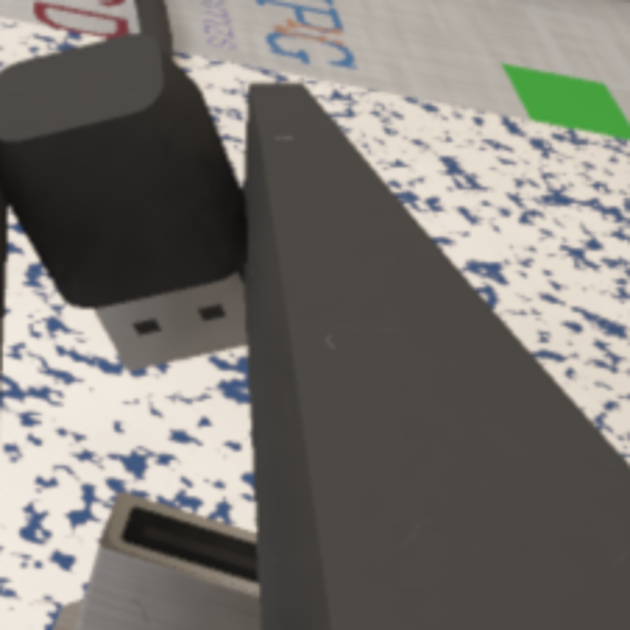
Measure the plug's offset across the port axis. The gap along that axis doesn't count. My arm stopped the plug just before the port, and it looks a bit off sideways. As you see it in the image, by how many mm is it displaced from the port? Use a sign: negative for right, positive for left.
+5.3 mm

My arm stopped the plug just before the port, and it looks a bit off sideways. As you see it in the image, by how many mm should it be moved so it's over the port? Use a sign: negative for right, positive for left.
-5.3 mm

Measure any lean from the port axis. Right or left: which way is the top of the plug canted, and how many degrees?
Left, 23 degrees

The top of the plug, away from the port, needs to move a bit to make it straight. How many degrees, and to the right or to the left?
23° to the right

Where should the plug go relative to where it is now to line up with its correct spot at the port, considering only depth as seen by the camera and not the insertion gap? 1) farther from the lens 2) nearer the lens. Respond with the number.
2

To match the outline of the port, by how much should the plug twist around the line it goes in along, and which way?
Clockwise, 14°.

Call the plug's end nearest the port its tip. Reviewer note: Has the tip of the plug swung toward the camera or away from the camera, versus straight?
The tip has swung 32° away from the camera.

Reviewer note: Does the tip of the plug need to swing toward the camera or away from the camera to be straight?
The tip needs to swing 32° toward the camera.

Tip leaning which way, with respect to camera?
Away from the camera.
